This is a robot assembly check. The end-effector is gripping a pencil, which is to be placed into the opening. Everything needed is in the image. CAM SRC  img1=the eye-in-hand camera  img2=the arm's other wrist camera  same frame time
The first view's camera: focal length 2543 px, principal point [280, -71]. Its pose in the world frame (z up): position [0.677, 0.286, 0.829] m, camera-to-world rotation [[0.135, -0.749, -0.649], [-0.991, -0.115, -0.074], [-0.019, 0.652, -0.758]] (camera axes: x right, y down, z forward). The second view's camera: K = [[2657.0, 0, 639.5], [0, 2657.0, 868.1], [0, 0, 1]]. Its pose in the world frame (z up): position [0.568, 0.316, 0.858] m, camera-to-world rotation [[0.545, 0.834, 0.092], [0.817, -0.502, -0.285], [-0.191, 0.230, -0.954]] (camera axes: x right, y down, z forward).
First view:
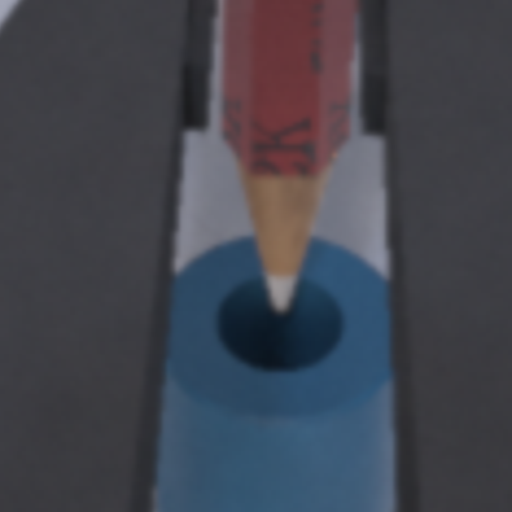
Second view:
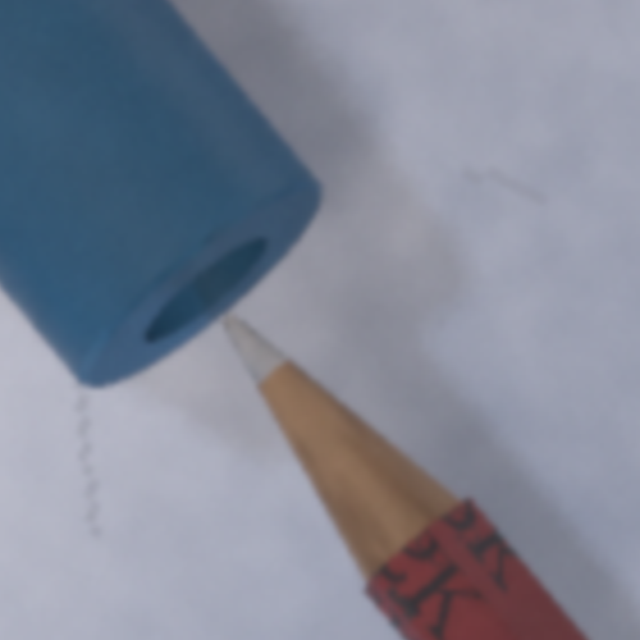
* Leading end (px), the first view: [280, 304]
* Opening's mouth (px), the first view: [279, 322]
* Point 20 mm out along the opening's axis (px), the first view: [284, 119]
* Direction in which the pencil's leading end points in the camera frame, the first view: [-0.02, 0.76, 0.65]
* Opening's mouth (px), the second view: [206, 290]
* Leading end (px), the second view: [227, 317]
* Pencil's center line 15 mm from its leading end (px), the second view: [398, 523]
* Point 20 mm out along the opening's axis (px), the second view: [434, 565]
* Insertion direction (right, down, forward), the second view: [-0.64, -0.77, -0.06]
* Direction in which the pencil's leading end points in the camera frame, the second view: [-0.64, -0.77, -0.06]
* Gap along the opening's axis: 1.9 mm
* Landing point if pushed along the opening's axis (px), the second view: [205, 291]
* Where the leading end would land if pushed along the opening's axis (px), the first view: [280, 322]

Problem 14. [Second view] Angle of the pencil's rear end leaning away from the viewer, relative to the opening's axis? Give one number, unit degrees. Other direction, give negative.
0

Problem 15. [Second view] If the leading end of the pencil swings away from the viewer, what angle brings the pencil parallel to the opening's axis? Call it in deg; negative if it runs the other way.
0
